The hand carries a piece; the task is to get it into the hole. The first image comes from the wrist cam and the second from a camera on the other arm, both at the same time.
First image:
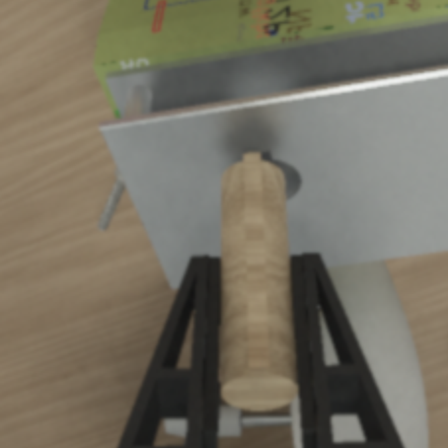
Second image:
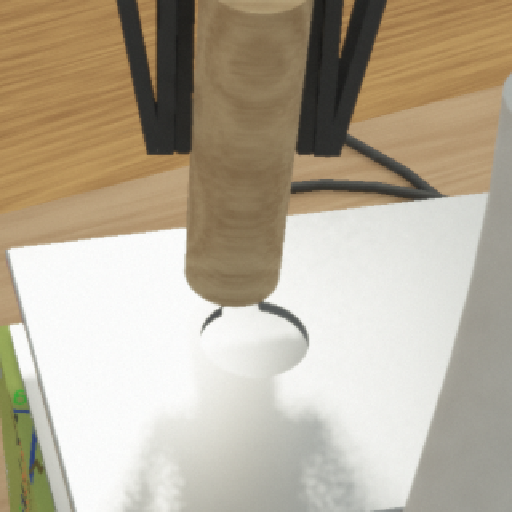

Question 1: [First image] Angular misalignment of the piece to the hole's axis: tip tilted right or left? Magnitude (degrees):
0°

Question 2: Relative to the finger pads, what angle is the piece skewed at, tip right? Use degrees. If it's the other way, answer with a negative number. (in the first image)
-1

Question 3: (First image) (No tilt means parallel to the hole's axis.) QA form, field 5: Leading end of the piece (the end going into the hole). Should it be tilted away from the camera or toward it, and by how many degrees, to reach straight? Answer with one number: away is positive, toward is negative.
2°

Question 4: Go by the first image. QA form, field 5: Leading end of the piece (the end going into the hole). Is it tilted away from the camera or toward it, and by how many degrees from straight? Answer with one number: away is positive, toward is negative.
-2°

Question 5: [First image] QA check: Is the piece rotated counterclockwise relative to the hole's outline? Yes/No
No

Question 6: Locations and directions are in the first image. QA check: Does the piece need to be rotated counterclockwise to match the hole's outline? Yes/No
Yes

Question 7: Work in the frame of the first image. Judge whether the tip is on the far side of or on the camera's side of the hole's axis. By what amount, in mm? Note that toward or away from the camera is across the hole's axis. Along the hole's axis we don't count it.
camera's side, 6.6 mm

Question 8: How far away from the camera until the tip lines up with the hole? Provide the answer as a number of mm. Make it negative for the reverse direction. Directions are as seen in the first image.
6.6
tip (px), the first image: (252, 180)
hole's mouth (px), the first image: (266, 182)
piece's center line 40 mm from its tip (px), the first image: (259, 372)
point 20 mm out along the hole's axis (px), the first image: (269, 264)
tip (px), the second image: (231, 272)
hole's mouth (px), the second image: (254, 338)
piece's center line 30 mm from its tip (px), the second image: (248, 79)
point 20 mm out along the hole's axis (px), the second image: (265, 215)
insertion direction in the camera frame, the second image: [-0.08, 0.60, 0.80]
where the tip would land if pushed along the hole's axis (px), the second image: (229, 302)
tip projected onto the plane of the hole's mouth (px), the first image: (252, 161)

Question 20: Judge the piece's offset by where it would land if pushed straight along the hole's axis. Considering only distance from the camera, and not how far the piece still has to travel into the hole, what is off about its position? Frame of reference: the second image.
It is too far from the camera

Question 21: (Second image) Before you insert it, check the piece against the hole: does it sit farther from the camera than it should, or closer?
Farther
